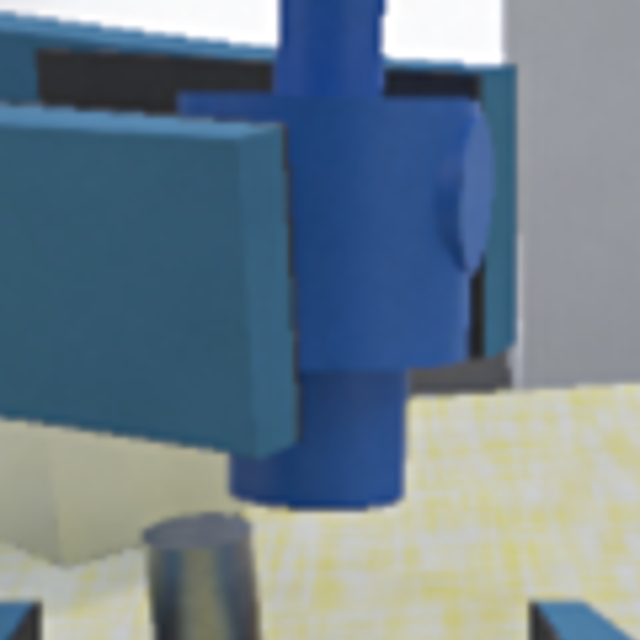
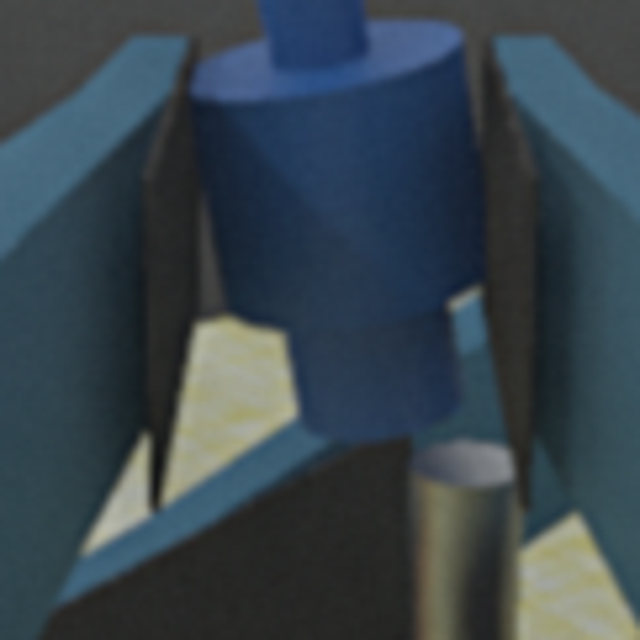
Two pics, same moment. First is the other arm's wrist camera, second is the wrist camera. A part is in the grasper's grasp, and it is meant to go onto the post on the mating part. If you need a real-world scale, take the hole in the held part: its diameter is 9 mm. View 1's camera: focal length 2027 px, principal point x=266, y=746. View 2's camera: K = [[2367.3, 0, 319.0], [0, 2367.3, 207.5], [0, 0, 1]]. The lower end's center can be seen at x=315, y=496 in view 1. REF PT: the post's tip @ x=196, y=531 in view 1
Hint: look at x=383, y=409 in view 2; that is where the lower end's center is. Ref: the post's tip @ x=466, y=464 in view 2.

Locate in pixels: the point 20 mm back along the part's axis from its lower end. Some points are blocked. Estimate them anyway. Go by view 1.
x=324, y=213

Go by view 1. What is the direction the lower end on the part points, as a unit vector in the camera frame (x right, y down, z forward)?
[-0.02, 0.95, 0.30]

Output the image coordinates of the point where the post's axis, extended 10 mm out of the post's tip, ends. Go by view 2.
x=468, y=336

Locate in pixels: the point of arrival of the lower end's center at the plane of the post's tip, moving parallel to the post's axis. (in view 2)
x=382, y=430

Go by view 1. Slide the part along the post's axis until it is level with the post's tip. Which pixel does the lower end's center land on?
x=317, y=519

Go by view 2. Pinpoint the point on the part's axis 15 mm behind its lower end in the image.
x=350, y=223

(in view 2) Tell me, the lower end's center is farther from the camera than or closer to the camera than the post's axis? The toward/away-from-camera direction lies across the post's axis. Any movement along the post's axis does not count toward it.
farther

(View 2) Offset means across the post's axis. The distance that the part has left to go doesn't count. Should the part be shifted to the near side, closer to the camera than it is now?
Yes

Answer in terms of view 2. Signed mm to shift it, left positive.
-6.3 mm

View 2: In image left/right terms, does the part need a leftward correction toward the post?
No
